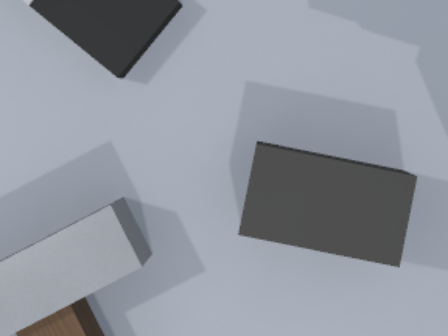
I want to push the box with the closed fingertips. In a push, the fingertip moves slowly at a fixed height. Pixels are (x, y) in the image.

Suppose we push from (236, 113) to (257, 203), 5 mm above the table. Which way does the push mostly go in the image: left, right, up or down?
down

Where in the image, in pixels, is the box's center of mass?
(324, 201)

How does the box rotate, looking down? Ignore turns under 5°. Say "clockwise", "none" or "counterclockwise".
counterclockwise
